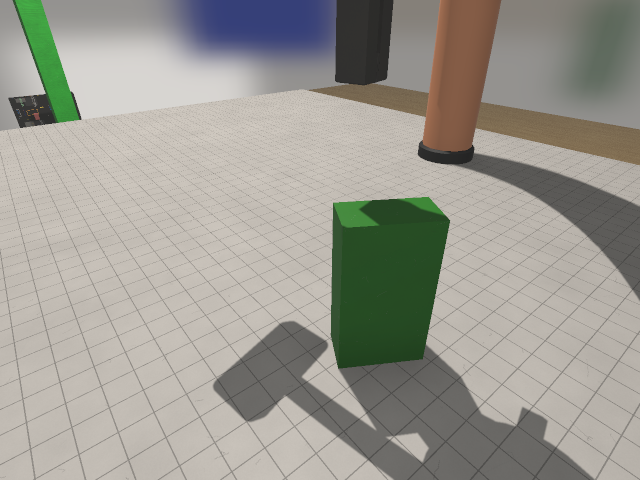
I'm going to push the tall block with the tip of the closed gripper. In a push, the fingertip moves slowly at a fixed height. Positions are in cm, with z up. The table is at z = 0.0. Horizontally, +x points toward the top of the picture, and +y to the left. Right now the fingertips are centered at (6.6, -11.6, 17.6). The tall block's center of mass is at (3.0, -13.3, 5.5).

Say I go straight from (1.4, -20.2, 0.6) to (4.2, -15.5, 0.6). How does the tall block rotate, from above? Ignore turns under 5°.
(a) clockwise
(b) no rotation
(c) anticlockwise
c
